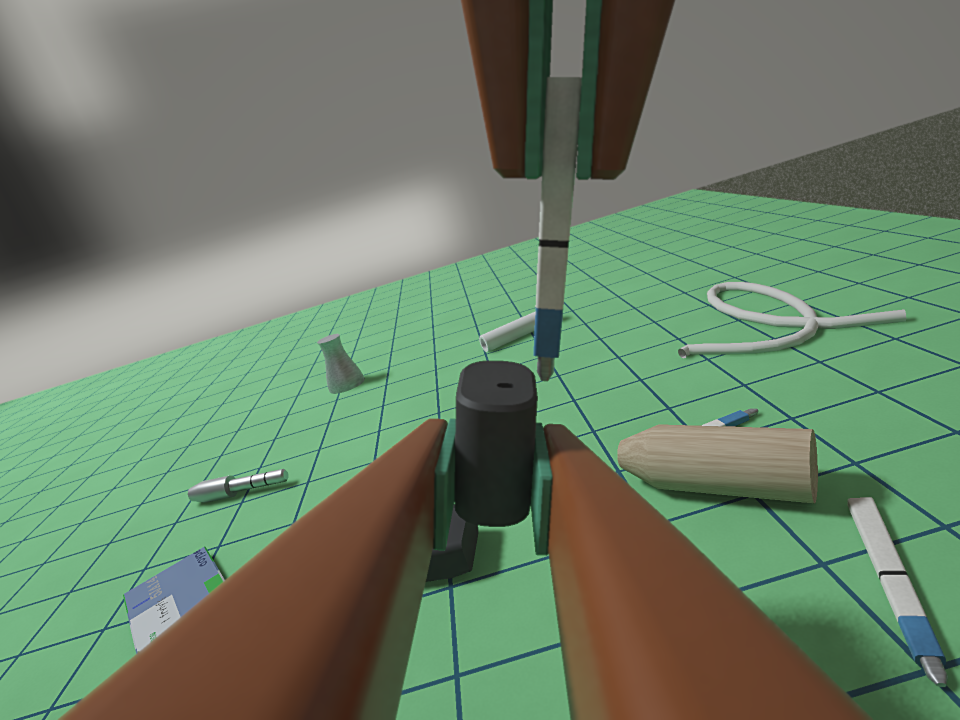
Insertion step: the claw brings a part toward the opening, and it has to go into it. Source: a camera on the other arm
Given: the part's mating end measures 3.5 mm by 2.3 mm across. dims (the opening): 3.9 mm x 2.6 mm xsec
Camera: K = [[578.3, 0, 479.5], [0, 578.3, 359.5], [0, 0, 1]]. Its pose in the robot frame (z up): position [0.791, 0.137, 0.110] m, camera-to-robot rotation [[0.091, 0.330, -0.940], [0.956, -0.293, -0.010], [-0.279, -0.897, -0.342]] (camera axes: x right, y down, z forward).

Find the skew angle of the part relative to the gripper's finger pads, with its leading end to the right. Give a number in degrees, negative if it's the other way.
-1.2
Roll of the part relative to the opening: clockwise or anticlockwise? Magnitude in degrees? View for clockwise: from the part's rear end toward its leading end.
Can't tell exactly from this view: somewhere between 20.0° clockwise and 8.0° anticlockwise. I'd look again from closer, or from another side.
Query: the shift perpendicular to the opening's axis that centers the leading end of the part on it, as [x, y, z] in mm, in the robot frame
[-3.0, -7.3, 2.4]
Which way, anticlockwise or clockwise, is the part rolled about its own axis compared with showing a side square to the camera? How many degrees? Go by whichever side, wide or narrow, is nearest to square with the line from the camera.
Can't tell exactly from this view: somewhere between 14.0° clockwise and 14.0° anticlockwise. A closer look or another angle would help.
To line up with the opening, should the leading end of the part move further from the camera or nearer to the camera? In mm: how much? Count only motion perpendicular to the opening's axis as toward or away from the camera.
1.5 mm further
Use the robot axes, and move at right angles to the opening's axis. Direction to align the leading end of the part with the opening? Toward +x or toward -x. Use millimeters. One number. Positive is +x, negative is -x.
-3.0
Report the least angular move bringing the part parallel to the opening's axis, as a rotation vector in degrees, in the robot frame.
[0, 1, 0]
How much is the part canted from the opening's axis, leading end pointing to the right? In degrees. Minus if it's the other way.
0.2
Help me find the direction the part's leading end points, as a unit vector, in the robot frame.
[-0.01, -0.30, -0.95]
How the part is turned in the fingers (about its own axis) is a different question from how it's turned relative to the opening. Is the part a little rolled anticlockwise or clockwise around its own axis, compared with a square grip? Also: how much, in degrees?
Can't tell exactly from this view: somewhere between 9.0° clockwise and 19.0° anticlockwise. I'd look again from closer, or from another side.
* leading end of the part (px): (544, 380)
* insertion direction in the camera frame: [-0.03, 0.94, 0.35]
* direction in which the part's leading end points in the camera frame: [-0.03, 0.94, 0.34]
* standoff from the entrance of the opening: 2.3 mm
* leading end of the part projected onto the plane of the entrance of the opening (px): (543, 390)
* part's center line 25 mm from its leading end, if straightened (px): (553, 261)
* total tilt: 1.1°
